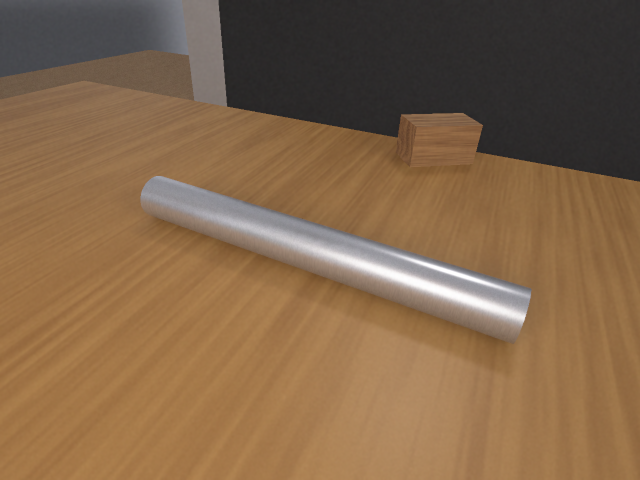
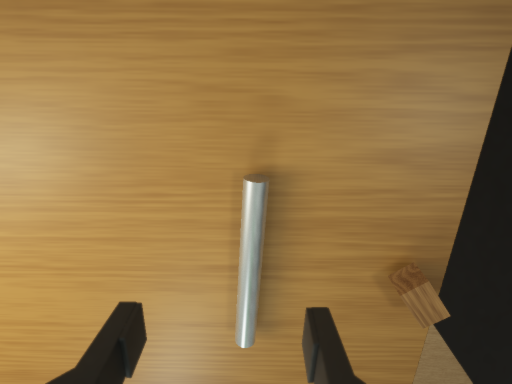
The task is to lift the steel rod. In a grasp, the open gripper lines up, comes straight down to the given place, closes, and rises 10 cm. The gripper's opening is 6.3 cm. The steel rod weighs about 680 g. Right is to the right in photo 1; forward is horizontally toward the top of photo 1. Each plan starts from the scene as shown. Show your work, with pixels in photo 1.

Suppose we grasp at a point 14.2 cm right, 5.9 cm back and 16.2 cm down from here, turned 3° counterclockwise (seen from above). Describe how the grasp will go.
Open fingertips: (401, 308) and (430, 228)
Their height above the table: 2.1 cm
Way in: clear.
The fingers overlap it by 0.3 cm from their tips.
They meet a corner or a slope.
That's too steep for friction to hold.
Answer: It slips out of the fingers as they lift.

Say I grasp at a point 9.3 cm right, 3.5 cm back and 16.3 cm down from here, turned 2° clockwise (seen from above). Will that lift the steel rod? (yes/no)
Open fingertips: (269, 264) and (334, 203)
Their height above the table: 2.0 cm
Way in: clear.
The fingers overlap it by 0.3 cm from their tips.
They meet a corner or a slope.
That's too steep for friction to hold.
Answer: no
